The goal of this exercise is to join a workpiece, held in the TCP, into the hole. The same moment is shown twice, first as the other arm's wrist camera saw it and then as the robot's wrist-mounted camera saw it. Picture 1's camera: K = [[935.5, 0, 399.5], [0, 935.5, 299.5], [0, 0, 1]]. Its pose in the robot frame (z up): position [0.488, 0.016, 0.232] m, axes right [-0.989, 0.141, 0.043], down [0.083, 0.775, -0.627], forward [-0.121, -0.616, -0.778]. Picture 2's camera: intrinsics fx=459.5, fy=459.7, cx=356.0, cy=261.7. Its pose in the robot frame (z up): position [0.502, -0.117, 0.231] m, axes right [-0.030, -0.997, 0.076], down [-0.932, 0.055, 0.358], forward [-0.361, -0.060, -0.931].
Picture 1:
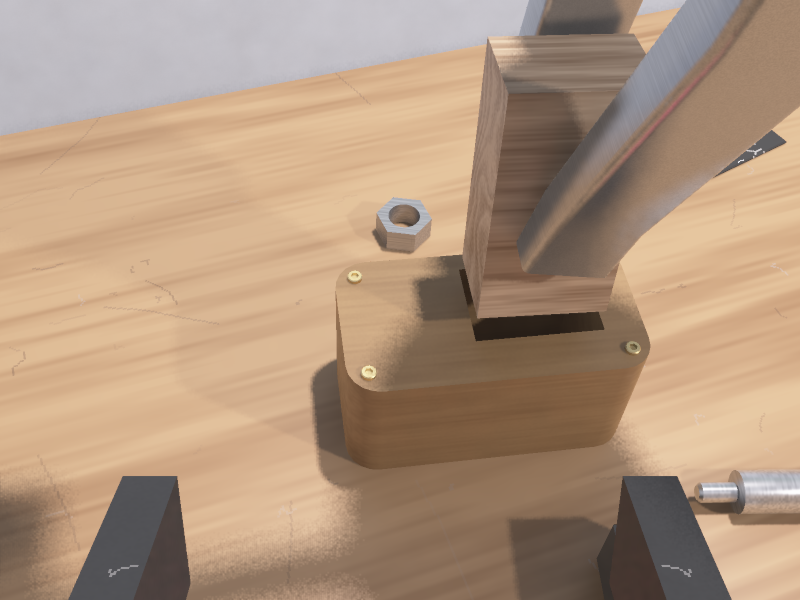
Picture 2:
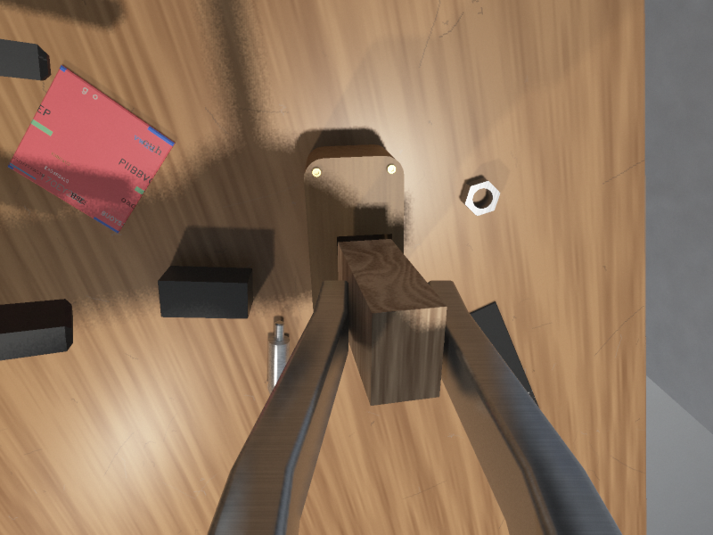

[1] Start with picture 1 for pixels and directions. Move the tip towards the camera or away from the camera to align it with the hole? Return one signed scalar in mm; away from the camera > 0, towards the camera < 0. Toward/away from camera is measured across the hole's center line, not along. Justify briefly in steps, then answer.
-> Picture 1: tip at (532, 283), hole at (530, 298)
Picture 2: tip at (364, 276), hole at (365, 271)
Let g be the gap along the axis, d the offset away from picture 1's camera, and s the offset to the right in picture 1
s ≈ -0.4 mm
In picture 1 it looks 4.1 mm out along the axis: 0.64 g + 0.76 d = 4.1
In picture 2 it looks -1.0 mm across the axis (right is positive): 0.82 d - 0.57 s = -1.0
Solving: g = 8.2 mm, d = -1.5 mm
Answer: 1.5
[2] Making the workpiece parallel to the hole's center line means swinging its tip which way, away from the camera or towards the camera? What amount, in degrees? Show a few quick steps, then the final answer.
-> Tip at (532, 283)
50 mm back along its center line: (563, 119)
If it were straight, that would be at (567, 136)
The difference has a component of 16.8 px away from the camera
At about 2.96 px/mm, that's 16.8 / 2.96 = 5.7 mm
Its rear end leans asin(5.7 / 50) = 7° that way, so its tip points towards the camera
Answer: Away, 7°
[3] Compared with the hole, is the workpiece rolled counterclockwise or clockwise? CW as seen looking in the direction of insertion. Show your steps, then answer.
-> Across its tip, its midline runs from (469, 286) to (594, 280)
Matched to the hole, that would run from (469, 287) to (593, 278)
So it's rolled about 2° clockwise
Answer: Clockwise
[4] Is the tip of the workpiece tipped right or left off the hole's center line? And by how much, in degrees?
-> Right, 2°
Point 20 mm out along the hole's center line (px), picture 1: (542, 248)
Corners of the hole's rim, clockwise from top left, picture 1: (458, 269), (580, 259), (604, 329), (475, 341)
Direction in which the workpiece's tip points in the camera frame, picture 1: [-0.04, 0.71, 0.70]
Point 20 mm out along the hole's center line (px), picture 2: (369, 289)
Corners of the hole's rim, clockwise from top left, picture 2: (336, 236), (391, 233), (392, 303), (340, 307)
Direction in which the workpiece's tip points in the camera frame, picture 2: [-0.19, -0.36, 0.91]
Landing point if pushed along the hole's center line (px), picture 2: (362, 269)
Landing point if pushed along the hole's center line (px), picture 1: (527, 302)
